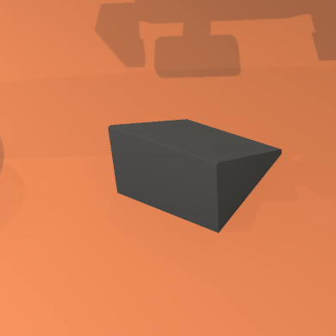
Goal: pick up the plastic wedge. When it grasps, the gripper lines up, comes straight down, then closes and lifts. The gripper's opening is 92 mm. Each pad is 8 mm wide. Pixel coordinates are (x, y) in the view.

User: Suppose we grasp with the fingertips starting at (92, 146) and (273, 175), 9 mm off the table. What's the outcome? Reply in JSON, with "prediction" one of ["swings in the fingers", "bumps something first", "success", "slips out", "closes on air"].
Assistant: {"prediction": "success"}
